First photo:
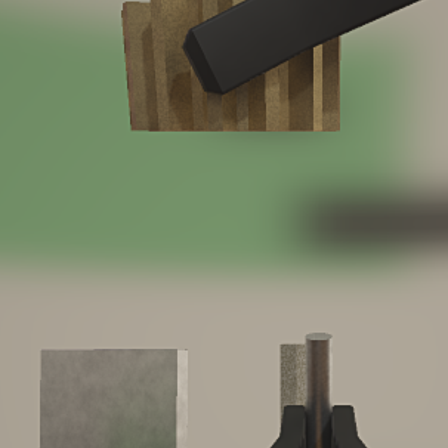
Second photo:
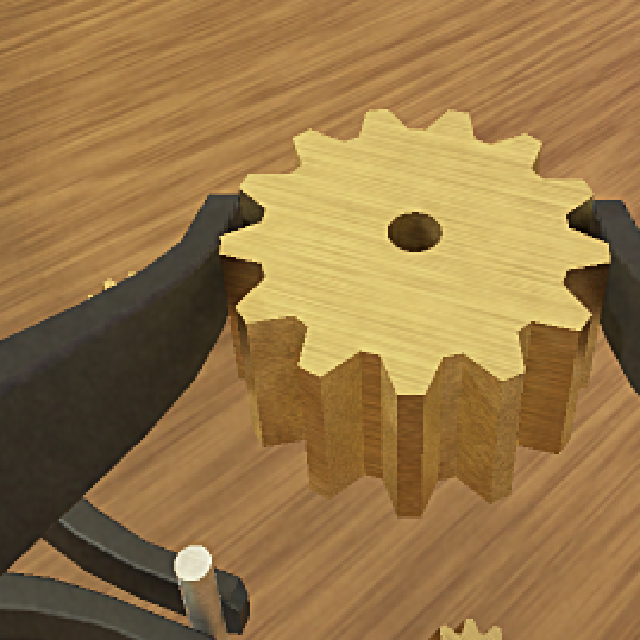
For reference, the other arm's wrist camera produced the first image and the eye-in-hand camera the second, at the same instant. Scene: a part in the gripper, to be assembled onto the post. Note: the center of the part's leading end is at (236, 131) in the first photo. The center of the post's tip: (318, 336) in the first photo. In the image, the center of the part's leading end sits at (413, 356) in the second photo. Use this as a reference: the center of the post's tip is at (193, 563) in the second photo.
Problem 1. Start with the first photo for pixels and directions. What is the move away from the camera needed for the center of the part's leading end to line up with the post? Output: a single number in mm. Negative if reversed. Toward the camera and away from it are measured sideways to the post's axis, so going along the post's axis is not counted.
-27.2

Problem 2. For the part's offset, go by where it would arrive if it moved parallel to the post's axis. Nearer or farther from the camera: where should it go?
nearer
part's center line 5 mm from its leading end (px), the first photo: (235, 105)
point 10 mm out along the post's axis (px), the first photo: (318, 283)
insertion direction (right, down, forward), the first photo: [0.00, 0.95, 0.31]
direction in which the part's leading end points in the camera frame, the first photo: [0.00, 0.95, 0.31]
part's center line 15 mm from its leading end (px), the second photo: (414, 274)
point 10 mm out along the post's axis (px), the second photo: (183, 525)
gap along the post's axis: 36.2 mm
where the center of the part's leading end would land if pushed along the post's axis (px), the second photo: (411, 513)
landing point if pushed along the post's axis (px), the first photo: (243, 302)
